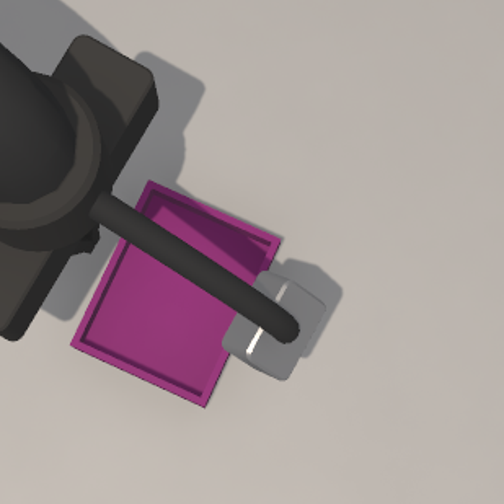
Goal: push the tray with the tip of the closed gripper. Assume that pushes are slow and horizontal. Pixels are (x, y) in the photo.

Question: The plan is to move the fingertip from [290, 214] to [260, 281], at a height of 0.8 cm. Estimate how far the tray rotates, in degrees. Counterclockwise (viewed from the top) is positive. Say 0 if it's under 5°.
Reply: -16
